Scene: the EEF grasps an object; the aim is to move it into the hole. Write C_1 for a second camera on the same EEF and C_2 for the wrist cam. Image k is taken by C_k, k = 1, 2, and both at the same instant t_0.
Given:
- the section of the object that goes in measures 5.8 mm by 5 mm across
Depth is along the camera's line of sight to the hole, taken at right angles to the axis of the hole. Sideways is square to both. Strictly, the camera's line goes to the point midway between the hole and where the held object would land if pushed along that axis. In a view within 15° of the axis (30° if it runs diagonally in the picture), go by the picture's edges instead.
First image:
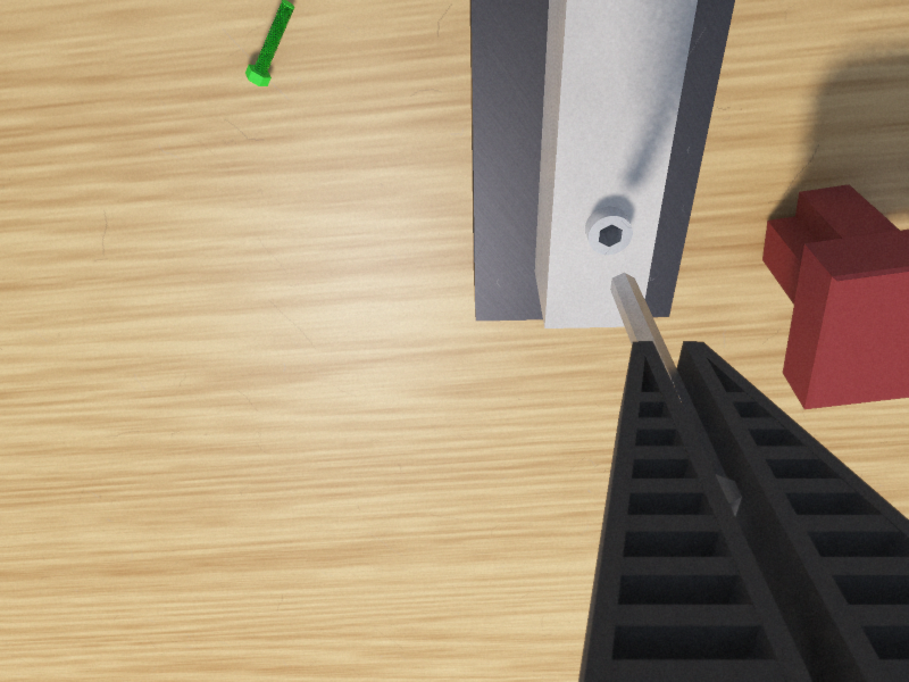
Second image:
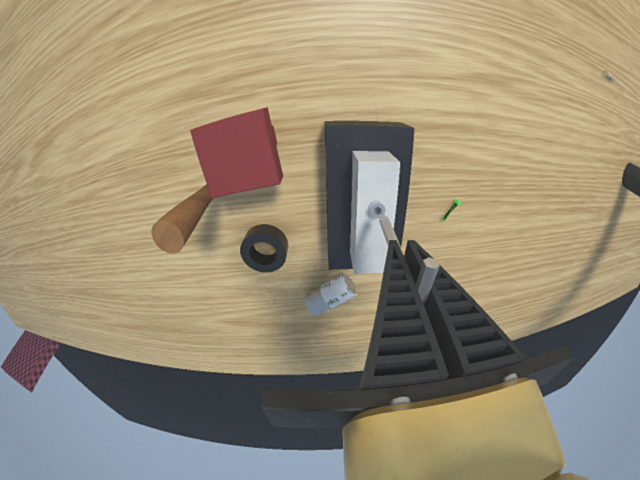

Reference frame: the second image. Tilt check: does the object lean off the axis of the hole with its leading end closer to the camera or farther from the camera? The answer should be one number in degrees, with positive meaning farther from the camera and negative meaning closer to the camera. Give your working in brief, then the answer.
Leading end at [383, 218]
10 mm back along its center line: [387, 228]
If it were straight, that would be at [387, 227]
The difference has a component of 1.1 px farther from the camera
At about 1.58 px/mm, that's 1.1 / 1.58 = 0.7 mm
Its tail end leans asin(0.7 / 10) = 4° that way, so its leading end points closer to the camera
Final answer: -4

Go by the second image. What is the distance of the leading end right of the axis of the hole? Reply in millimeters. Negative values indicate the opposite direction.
1.3

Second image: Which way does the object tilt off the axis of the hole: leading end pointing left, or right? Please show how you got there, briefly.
Leading end at [383, 218]
10 mm back along its center line: [387, 228]
If it were straight, that would be at [387, 227]
The difference has a component of 0.6 px left
At about 1.85 px/mm, that's 0.6 / 1.85 = 0.3 mm
Its tail end leans asin(0.3 / 10) = 2° that way, so its leading end points right
Final answer: Right

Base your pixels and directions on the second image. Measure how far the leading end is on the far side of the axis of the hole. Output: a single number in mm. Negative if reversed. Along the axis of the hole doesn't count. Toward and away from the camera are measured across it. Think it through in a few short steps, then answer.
The second image: leading end at [383, 218], hole at [377, 211]
The first image: leading end at [622, 283], hole at [610, 235]
Let g be the gap along the axis, d the offset away from the second image's camera, and s the offset to the right in the second image
s ≈ 1.3 mm
In the second image it looks 5.5 mm out along the axis: 0.47 g + 0.88 d - 0.01 s = 5.5
In the first image it looks 10.6 mm out along the axis: 0.52 g - 0.85 d + 0.04 s = 10.6
Solving: g = 16.3 mm, d = -2.4 mm
Final answer: -2.4
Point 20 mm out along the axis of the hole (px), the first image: [627, 281]
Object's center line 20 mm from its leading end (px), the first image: [642, 332]
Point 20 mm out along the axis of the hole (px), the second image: [384, 226]
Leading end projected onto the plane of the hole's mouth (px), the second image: [377, 207]
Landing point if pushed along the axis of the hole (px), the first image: [608, 246]

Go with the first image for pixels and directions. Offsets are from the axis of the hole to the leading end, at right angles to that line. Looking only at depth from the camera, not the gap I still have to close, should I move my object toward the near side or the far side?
Toward the near side.

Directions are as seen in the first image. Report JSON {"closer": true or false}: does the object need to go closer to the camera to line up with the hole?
{"closer": true}
